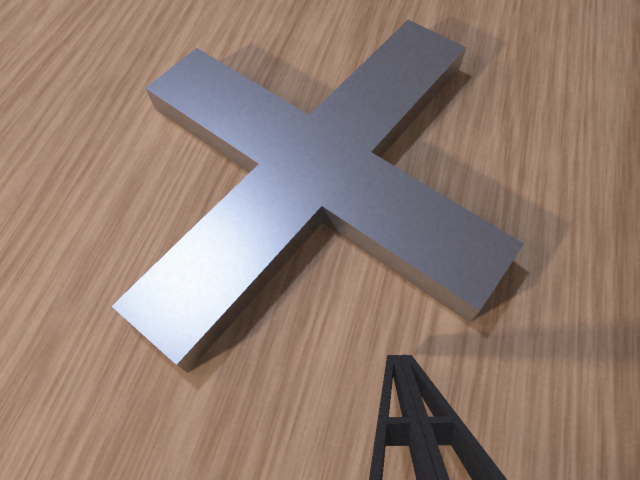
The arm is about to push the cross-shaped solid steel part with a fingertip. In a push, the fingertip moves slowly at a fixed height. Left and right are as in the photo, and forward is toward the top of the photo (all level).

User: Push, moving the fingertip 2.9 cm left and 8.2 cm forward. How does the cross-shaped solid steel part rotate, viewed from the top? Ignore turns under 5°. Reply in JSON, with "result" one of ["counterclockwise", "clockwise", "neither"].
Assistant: {"result": "neither"}
